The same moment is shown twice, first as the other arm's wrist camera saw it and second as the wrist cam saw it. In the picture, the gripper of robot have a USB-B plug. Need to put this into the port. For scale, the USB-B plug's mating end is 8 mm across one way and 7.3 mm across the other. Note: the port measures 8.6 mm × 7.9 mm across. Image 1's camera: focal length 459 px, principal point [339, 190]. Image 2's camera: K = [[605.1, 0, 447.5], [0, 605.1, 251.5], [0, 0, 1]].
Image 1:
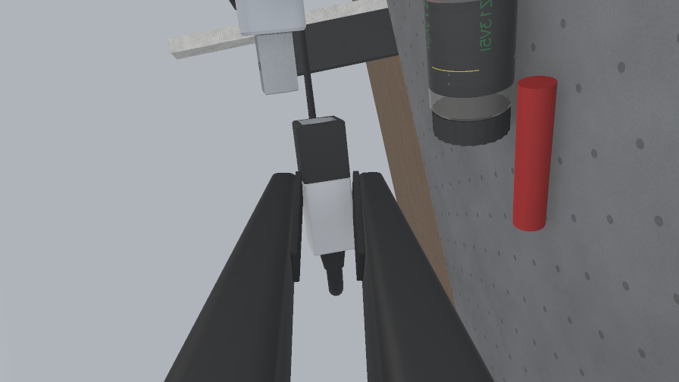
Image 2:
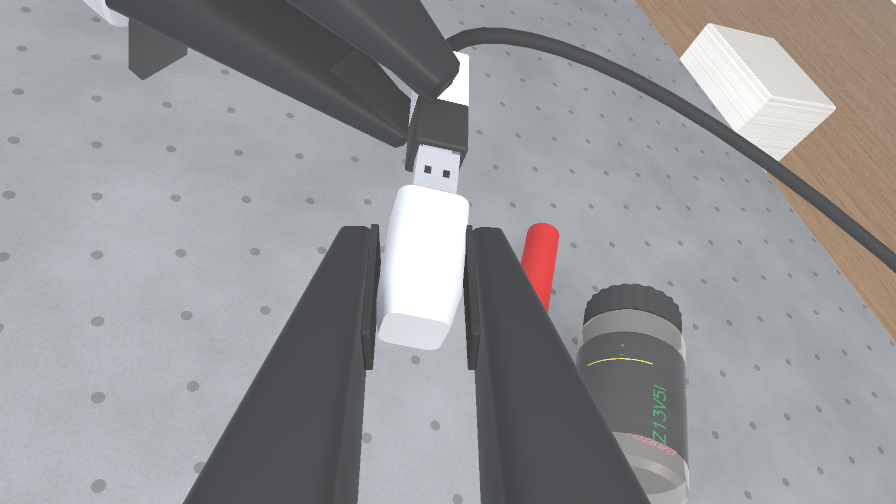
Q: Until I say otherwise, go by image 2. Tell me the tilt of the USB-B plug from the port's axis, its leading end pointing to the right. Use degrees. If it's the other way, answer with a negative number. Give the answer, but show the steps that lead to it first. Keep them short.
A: Leading end at [435, 162]
30 mm back along its center line: [418, 294]
If it were straight, that would be at [428, 296]
The difference has a component of 10.4 px to the left
At about 6.04 px/mm, that's 10.4 / 6.04 = 1.7 mm
Its back end leans asin(1.7 / 30) = 3° that way, so its leading end points to the right
=> +3

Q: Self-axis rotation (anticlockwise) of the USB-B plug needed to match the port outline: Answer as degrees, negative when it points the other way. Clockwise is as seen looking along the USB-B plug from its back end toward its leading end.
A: -1

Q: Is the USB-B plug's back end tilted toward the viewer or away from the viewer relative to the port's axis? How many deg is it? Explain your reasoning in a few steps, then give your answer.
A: Leading end at [435, 162]
30 mm back along its center line: [418, 294]
If it were straight, that would be at [428, 296]
The difference has a component of 1.4 px toward the viewer
At about 3.03 px/mm, that's 1.4 / 3.03 = 0.5 mm
Its back end leans asin(0.5 / 30) = 1° that way, so its leading end points away from the viewer
=> 1° toward

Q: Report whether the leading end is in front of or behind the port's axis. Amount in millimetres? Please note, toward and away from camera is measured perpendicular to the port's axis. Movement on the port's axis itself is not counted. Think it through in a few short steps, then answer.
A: Image 2: leading end at [435, 162], port at [435, 160]
Image 1: leading end at [280, 91], port at [317, 120]
Let g be the gap along the axis, d the offset away from image 2's camera, and s the offset to the right in image 2
s ≈ 0.0 mm
In image 2 it looks 0.3 mm out along the axis: 0.73 g + 0.68 d = 0.3
In image 1 it looks -7.2 mm across the axis (right is positive): 0.93 d - 0.36 s = -7.2
Solving: g = 7.6 mm, d = -7.7 mm
=> 7.7 mm in front
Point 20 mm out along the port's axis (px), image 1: [306, 28]
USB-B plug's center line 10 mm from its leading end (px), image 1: [274, 43]
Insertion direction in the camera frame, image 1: [0.10, 0.96, 0.28]
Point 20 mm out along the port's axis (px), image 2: [431, 237]
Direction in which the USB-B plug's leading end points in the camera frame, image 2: [0.08, -0.81, 0.58]
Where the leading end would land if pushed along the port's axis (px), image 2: [437, 134]
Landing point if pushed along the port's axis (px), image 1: [285, 125]

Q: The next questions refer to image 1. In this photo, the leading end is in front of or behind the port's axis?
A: In front

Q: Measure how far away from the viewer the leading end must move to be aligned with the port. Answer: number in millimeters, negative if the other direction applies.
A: +2.5
